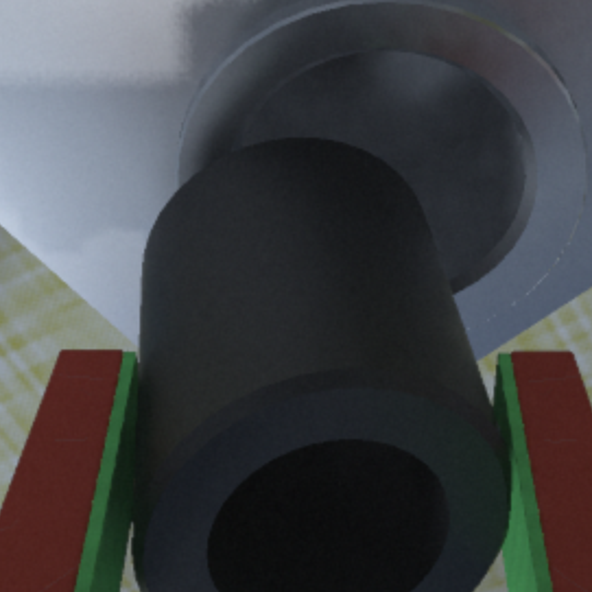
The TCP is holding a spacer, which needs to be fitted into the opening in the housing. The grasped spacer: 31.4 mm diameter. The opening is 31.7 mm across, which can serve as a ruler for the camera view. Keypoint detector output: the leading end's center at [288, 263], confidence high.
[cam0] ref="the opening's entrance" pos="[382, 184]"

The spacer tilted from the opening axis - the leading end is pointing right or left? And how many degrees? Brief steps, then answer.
Leading end at [288, 263]
30 mm back along its center line: [328, 525]
If it were straight, that would be at [274, 535]
The difference has a component of 53.9 px right
At about 12.36 px/mm, that's 53.9 / 12.36 = 4.4 mm
Its tail end leans asin(4.4 / 30) = 8° that way, so its leading end points left
Answer: Left, 8°
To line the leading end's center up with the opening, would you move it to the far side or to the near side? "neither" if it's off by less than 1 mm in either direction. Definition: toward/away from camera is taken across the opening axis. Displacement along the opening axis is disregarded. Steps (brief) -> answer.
Leading end at [288, 263], opening at [382, 184]
Gap along the axis ≈ 2.5 mm
Pushed straight in, it lands at [289, 247]
Its miss has a component of 61.4 px to the far side
Scale that way ≈ 7.62 px/mm
Offset = 61.4 / 7.62 = 8.1 mm
Answer: Near side
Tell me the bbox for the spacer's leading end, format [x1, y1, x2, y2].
[142, 138, 429, 381]
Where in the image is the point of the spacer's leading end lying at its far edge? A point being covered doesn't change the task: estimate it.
[291, 379]
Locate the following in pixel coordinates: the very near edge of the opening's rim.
[383, 56]
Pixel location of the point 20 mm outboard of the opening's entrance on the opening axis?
[393, 331]
